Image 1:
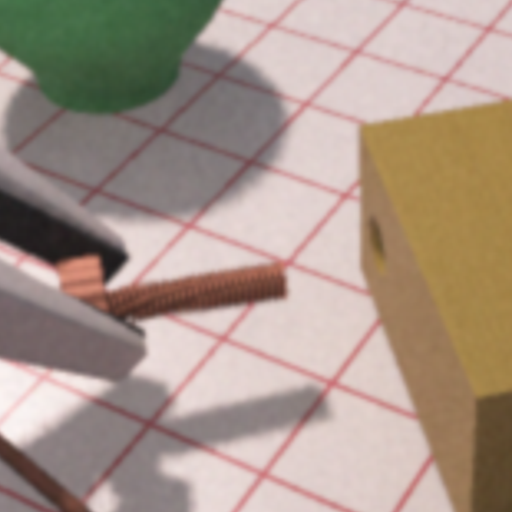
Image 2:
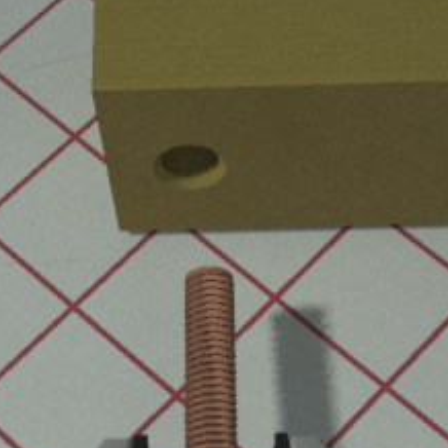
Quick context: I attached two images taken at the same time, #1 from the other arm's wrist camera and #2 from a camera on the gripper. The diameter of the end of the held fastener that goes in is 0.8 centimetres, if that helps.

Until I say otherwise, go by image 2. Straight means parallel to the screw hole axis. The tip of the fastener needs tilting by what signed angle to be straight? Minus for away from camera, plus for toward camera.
+3°
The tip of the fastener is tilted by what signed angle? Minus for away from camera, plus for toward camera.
-3°
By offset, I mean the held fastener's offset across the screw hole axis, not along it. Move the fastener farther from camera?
No
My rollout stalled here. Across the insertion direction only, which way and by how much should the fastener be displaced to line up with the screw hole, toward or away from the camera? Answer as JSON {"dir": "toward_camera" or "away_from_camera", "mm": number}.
{"dir": "toward_camera", "mm": 2}
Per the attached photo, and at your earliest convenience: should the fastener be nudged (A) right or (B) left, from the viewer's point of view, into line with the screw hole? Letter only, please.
B
